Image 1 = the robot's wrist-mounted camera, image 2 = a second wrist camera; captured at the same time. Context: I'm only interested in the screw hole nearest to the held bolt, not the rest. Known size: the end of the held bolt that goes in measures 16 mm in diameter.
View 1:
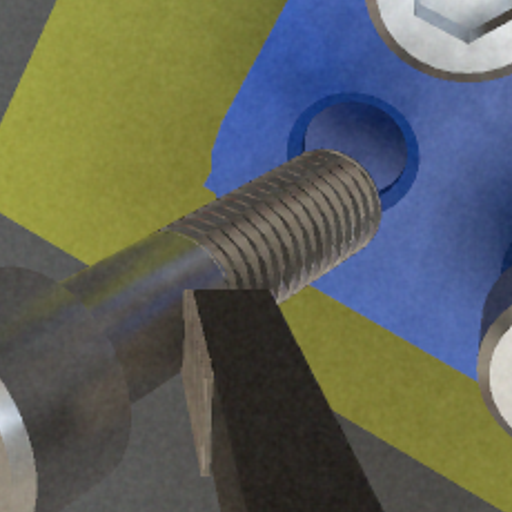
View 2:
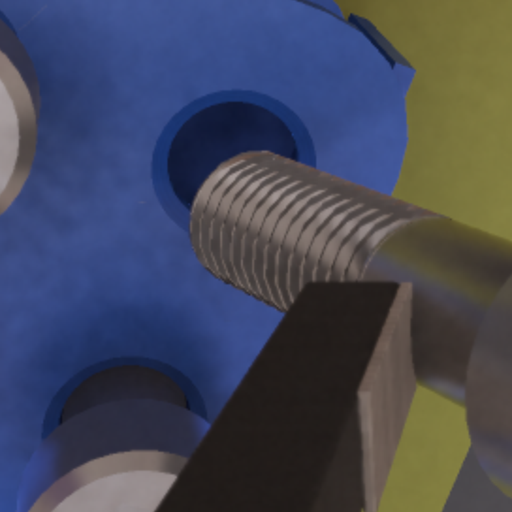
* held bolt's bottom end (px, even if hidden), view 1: x=333, y=200
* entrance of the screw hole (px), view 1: x=351, y=155
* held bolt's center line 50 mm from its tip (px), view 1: x=111, y=333
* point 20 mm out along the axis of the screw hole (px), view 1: x=333, y=197
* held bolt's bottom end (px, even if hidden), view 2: x=250, y=217
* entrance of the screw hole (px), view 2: x=235, y=167
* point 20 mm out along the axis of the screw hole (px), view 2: x=250, y=213
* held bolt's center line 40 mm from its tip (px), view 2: x=441, y=302
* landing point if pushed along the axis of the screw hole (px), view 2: x=234, y=168
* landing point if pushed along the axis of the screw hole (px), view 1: x=352, y=155
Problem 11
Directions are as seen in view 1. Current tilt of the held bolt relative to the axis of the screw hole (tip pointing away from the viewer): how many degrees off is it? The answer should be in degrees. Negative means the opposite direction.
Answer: -9
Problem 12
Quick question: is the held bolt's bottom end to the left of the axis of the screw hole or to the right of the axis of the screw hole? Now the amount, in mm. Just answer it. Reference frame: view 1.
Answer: right, 0.1 mm
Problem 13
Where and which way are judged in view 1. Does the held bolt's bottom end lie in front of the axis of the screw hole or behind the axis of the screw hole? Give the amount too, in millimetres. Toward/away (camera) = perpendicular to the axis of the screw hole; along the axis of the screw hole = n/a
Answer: in front, 0.1 mm
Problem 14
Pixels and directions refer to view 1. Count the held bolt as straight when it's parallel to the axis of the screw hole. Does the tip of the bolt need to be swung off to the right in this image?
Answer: No.
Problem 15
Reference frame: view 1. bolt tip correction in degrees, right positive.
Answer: -19
